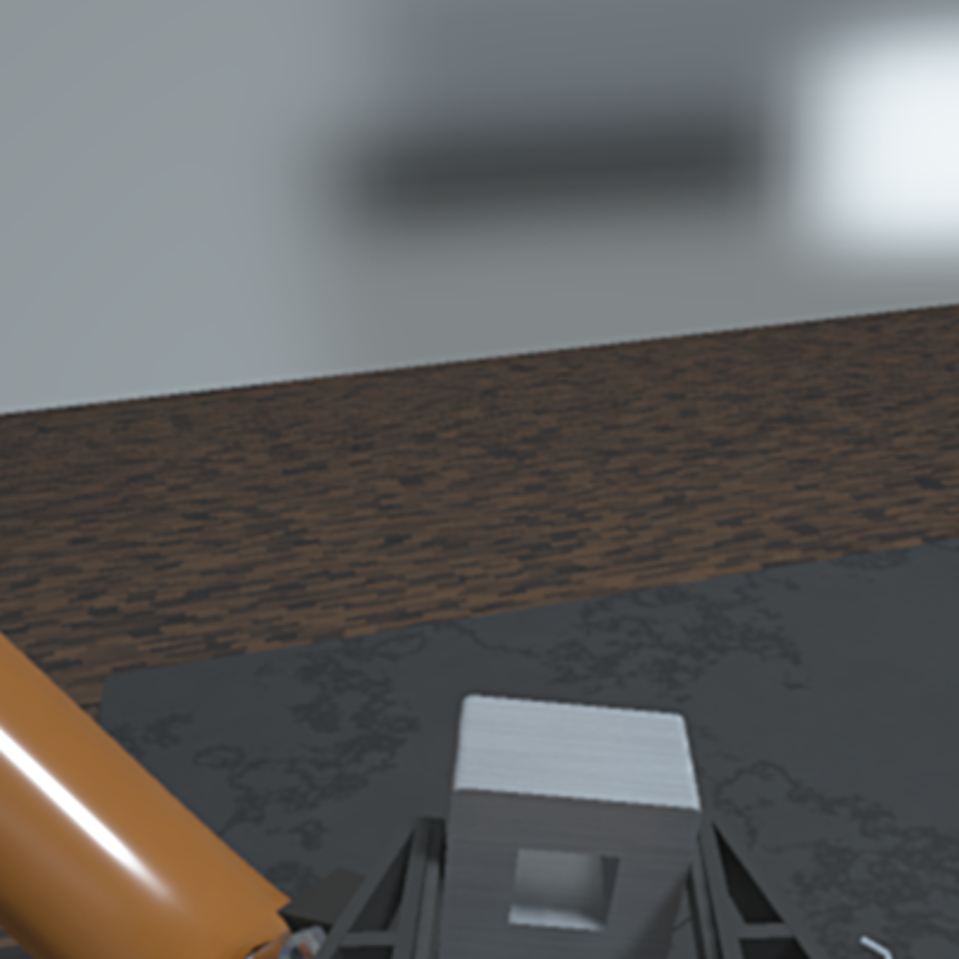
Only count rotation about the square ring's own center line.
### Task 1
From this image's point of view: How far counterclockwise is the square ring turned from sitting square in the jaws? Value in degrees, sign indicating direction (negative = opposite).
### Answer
-8.0
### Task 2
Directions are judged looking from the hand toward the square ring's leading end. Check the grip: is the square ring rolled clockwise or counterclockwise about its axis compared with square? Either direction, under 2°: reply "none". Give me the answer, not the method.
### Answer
Clockwise
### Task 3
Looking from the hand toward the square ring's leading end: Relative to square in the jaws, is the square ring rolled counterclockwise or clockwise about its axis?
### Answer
Clockwise
